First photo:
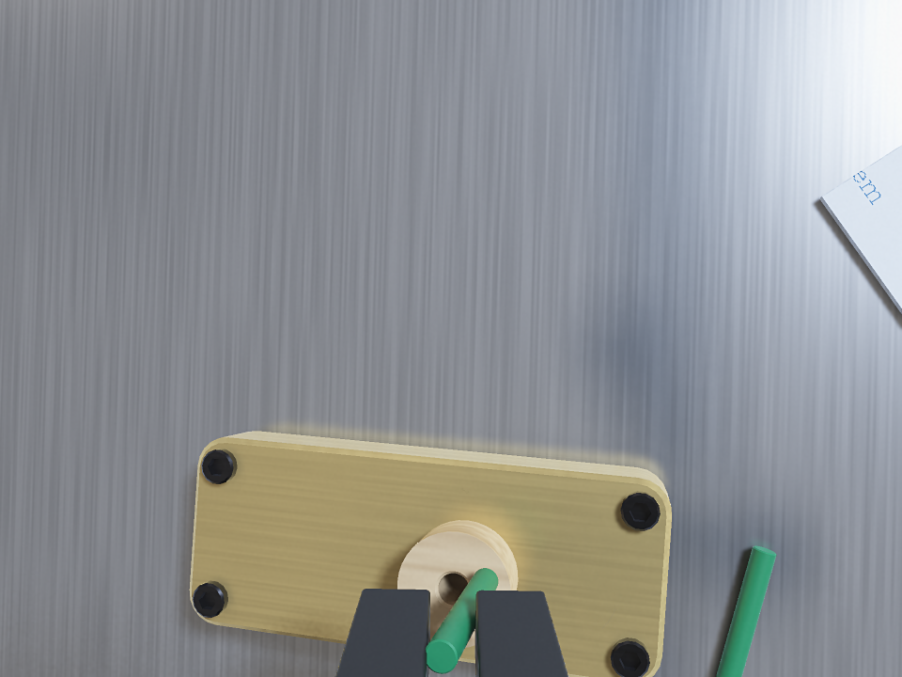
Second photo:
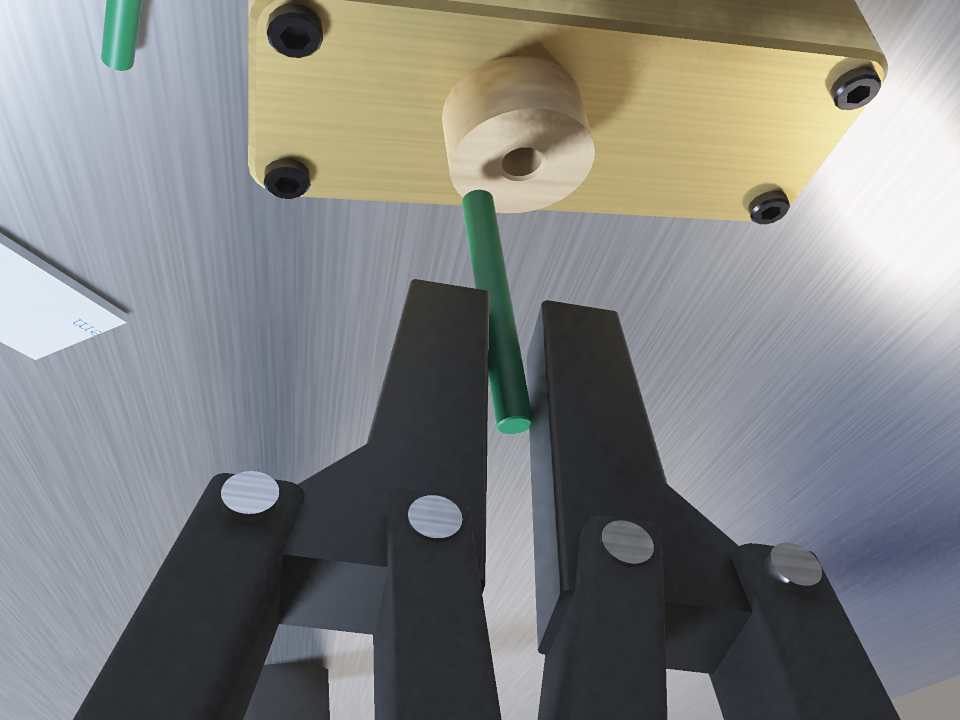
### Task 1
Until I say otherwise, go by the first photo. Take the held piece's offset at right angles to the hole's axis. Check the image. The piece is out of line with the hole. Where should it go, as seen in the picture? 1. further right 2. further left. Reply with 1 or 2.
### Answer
2
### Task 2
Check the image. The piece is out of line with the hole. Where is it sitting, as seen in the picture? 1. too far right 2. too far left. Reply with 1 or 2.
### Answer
1
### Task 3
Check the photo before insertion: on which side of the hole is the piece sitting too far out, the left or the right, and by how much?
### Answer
The right, 6.3 mm
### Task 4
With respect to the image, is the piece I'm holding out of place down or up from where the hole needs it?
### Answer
up
